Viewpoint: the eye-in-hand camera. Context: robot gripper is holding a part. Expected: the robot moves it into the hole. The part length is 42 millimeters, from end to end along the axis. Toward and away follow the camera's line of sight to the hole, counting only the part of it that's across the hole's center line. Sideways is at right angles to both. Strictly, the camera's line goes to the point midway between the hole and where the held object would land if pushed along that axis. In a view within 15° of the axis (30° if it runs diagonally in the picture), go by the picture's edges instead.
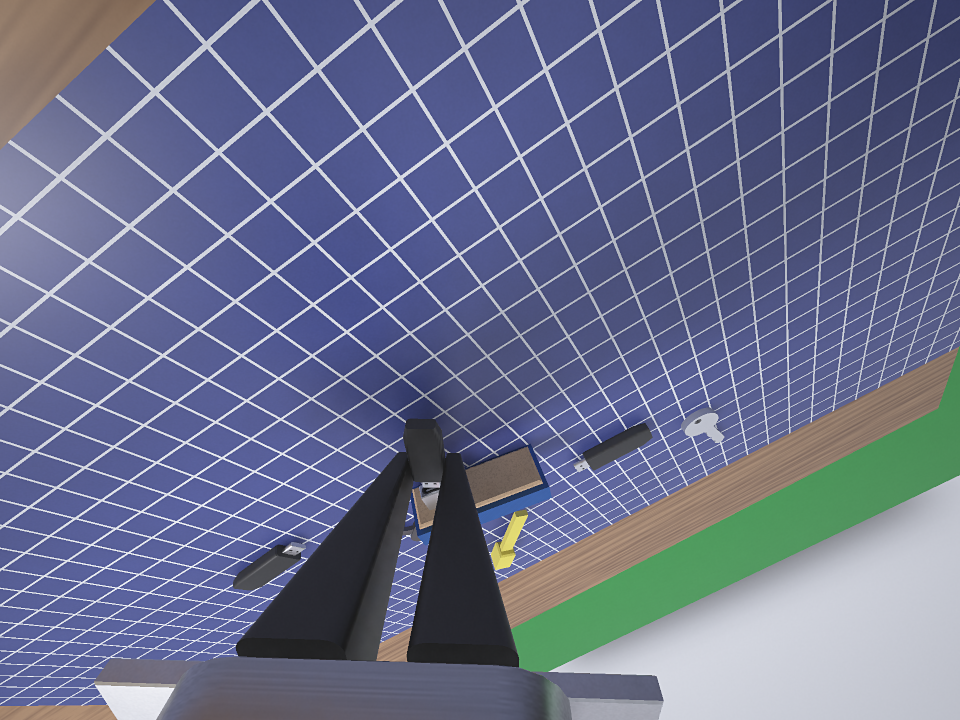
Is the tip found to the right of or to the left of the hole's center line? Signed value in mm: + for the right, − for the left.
0

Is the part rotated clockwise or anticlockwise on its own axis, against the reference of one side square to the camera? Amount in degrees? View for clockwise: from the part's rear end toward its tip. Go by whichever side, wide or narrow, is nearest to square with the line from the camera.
Clockwise, 15 degrees

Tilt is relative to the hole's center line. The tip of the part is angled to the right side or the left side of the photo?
It is angled to the left side.

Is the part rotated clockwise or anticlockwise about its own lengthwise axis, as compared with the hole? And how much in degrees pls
Clockwise, 17 degrees
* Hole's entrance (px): (433, 487)
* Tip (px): (431, 485)
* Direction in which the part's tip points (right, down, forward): [0.02, 0.72, 0.70]
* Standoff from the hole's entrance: 2 mm
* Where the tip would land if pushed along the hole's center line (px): (433, 487)
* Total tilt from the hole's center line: 12 degrees
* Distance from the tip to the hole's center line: 0 mm
